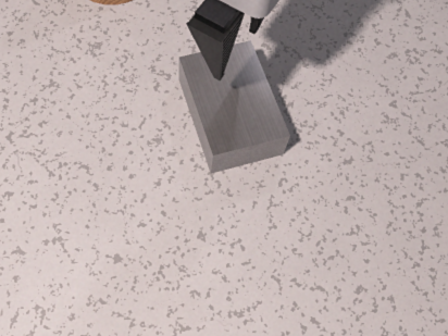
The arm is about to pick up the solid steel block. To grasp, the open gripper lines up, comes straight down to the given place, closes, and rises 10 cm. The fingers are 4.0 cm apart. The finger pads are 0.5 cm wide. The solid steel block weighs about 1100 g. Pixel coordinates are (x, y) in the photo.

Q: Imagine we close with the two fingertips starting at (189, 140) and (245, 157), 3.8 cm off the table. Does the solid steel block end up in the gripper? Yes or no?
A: No
